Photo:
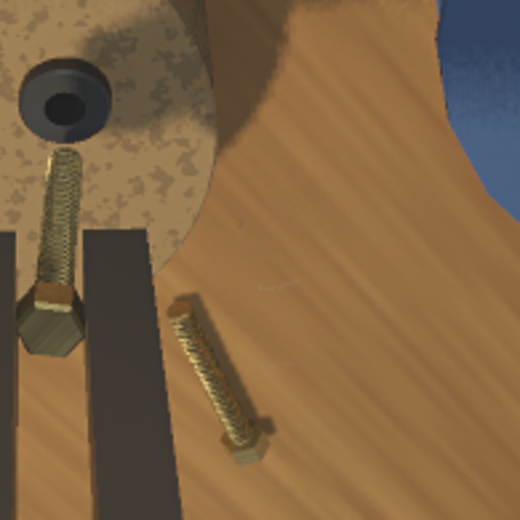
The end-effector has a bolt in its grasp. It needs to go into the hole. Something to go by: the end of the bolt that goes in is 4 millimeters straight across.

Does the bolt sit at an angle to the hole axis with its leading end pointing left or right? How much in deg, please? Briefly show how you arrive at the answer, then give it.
Leading end at x=65, y=160
30 mm back along its center line: x=51, y=315
If it were straight, that would be at x=60, y=348
The difference has a component of 10.4 px left
At about 10.26 px/mm, that's 10.4 / 10.26 = 1.0 mm
Its tail end leans asin(1.0 / 30) = 2° that way, so its leading end points right
Answer: Right, 2°
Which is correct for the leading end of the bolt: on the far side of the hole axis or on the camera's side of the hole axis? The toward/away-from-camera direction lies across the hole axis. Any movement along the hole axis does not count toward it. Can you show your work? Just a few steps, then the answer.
Leading end at x=65, y=160, hole at x=64, y=109
Gap along the axis ≈ 3.8 mm
Pushed straight in, it lands at x=66, y=140
Its miss has a component of 30.7 px away from the camera
Scale that way ≈ 6.96 px/mm
Offset = 30.7 / 6.96 = 4.4 mm
Answer: Far side
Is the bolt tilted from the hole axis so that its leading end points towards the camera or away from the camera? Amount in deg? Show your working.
Leading end at x=65, y=160
30 mm back along its center line: x=51, y=315
If it were straight, that would be at x=60, y=348
The difference has a component of 31.0 px towards the camera
At about 7.32 px/mm, that's 31.0 / 7.32 = 4.2 mm
Its tail end leans asin(4.2 / 30) = 8° that way, so its leading end points away from the camera
Answer: Away, 8°
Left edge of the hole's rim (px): x=43, y=108
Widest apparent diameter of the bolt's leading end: 34 px
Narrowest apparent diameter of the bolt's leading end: 29 px
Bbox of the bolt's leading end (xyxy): [48, 145, 82, 175]
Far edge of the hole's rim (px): x=64, y=126
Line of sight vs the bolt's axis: 30°
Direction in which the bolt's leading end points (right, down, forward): [0.13, -0.50, 0.86]
